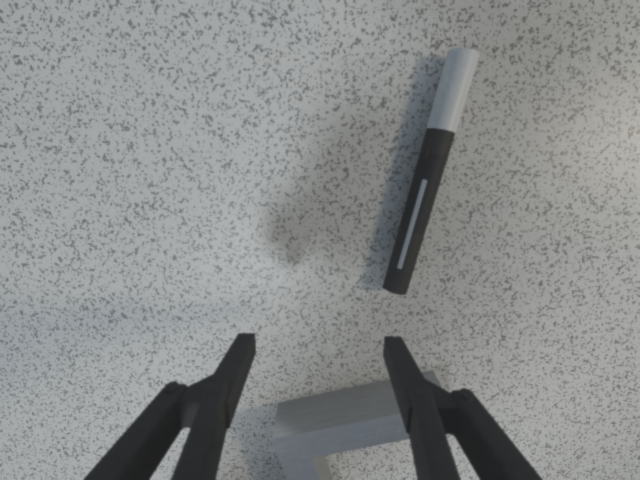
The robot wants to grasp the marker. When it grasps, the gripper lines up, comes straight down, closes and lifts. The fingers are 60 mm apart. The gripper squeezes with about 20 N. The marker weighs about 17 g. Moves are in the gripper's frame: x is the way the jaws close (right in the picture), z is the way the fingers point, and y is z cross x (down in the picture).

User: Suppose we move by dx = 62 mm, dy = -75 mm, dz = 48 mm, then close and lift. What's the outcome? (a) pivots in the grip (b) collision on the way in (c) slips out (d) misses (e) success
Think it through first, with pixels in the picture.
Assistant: Open fingertips: [379, 178] and [486, 180]
Their height above the table: 19 mm
Way in: clear.
Between the pads: nothing. They close 3 mm short of it.
Answer: d

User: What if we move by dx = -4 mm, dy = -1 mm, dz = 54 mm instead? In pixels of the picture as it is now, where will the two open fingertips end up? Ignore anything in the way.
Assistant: [267, 292] and [361, 294]

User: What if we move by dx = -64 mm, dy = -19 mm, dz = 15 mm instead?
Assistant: [134, 290] and [253, 292]

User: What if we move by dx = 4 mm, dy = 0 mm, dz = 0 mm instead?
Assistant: [263, 343] and [391, 346]

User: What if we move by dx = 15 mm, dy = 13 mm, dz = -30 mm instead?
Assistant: [278, 419] and [434, 423]
